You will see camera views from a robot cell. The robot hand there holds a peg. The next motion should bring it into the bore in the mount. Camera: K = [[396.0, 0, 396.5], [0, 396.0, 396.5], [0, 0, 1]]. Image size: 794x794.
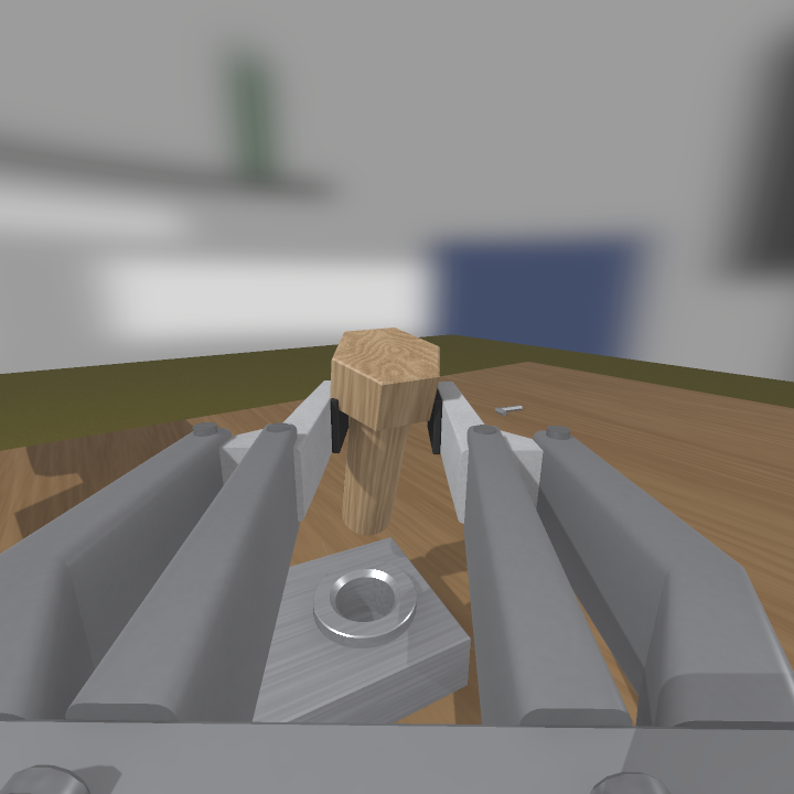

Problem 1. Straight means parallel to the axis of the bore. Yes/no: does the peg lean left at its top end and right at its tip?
no
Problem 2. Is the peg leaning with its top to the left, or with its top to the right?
Top to the right
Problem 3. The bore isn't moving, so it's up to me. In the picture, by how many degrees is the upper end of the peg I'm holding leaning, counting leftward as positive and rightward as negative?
-5°
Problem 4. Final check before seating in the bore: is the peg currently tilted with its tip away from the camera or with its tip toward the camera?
It is tilted with its tip 20° away from the camera.
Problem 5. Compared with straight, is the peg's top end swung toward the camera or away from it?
The top end is swung toward the camera.
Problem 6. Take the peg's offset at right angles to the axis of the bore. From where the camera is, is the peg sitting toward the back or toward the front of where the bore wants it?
back
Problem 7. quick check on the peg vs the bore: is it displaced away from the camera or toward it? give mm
away from the camera, 21.0 mm
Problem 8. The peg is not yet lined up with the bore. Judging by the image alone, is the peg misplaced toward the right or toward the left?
Toward the right
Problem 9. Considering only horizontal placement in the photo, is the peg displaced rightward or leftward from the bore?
It's displaced rightward.
